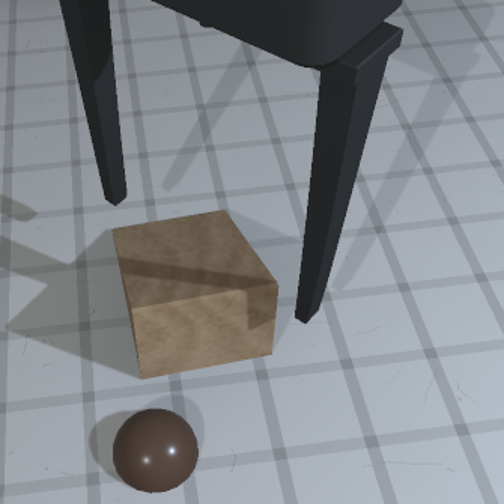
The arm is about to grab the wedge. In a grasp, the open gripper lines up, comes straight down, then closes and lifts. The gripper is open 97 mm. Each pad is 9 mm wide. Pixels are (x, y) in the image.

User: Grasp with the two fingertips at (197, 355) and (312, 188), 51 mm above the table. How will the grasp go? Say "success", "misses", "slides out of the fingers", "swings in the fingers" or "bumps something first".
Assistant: misses
